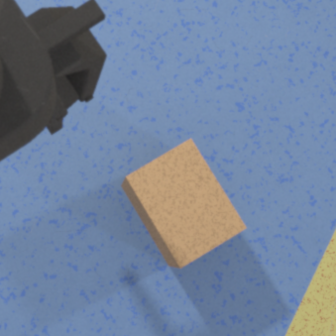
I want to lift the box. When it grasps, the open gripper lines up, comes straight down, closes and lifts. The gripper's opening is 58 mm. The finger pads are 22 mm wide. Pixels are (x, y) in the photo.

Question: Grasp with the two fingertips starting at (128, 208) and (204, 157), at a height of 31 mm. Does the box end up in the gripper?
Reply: Yes.
